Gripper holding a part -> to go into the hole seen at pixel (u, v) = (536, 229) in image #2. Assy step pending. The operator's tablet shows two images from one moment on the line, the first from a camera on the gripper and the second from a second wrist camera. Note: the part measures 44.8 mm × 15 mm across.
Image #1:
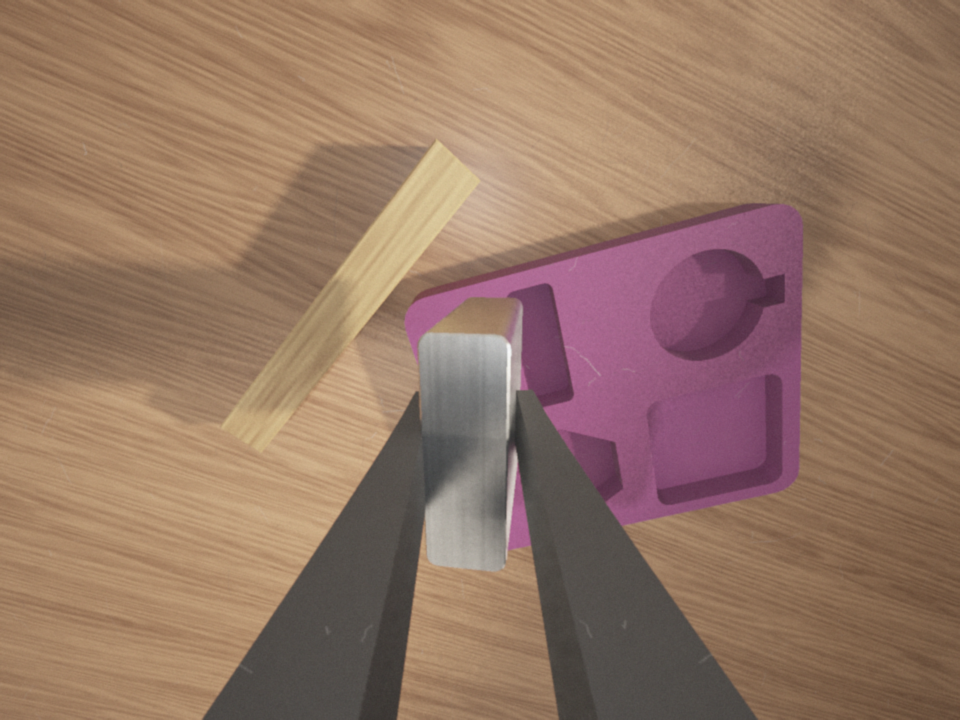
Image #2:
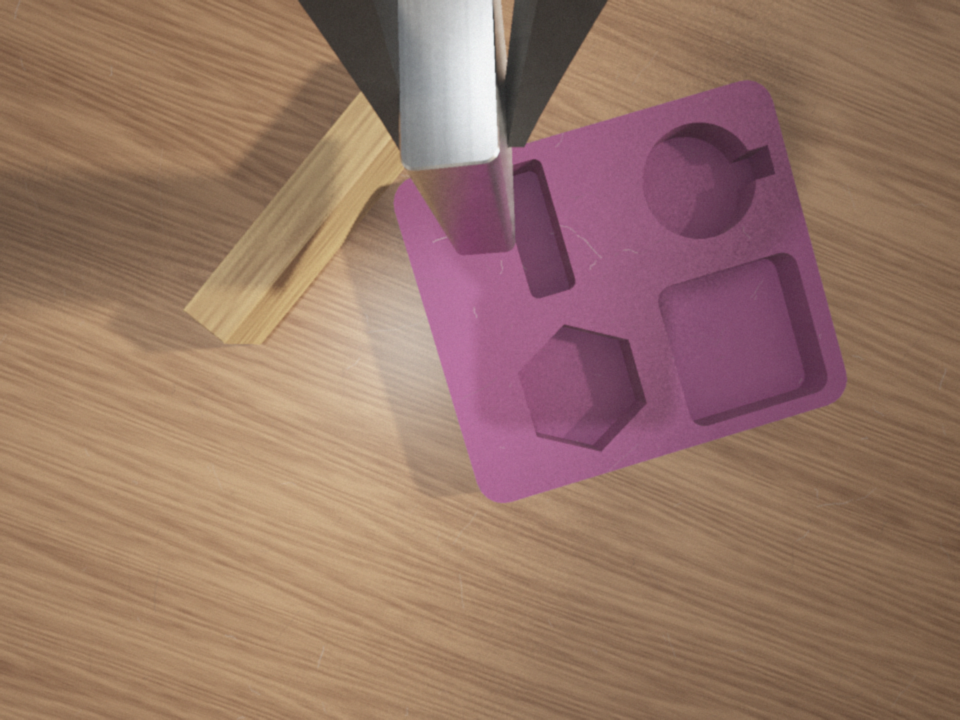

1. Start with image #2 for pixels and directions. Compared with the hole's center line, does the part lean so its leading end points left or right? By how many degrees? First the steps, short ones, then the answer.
Leading end at (482, 165)
30 mm back along its center line: (459, 80)
If it were straight, that would be at (486, 93)
The difference has a component of 30.2 px left
At about 5.63 px/mm, that's 30.2 / 5.63 = 5.4 mm
Its back end leans asin(5.4 / 30) = 10° that way, so its leading end points right
Answer: right, 10°

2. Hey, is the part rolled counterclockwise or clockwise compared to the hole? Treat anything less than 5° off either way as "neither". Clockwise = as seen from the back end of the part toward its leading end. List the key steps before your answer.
Across its leading end, its midline runs from (452, 168) to (512, 162)
Matched to the hole, that would run from (453, 175) to (511, 155)
So it's rolled about 14° clockwise
Answer: clockwise

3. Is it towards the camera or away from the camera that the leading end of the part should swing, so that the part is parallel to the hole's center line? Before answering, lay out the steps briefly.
Leading end at (482, 165)
30 mm back along its center line: (459, 80)
If it were straight, that would be at (486, 93)
The difference has a component of 6.1 px away from the camera
At about 5.66 px/mm, that's 6.1 / 5.66 = 1.1 mm
Its back end leans asin(1.1 / 30) = 2° that way, so its leading end points towards the camera
Answer: away
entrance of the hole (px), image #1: (541, 349)
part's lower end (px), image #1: (492, 381)
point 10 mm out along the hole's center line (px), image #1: (546, 359)
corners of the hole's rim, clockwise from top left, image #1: (504, 293), (551, 281), (575, 399), (533, 409)
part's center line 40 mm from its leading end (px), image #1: (466, 454)
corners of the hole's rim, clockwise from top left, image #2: (494, 170), (540, 156), (577, 287), (532, 300)
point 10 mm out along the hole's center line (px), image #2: (541, 220)
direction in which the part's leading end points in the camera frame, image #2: [0.14, 0.06, 0.99]
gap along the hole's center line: 39.2 mm
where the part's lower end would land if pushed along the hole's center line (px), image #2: (478, 214)
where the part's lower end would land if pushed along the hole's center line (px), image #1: (487, 335)

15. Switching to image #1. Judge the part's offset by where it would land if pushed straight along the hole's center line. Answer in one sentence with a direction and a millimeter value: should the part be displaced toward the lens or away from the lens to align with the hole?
It should be displaced 10.7 mm away from the lens.
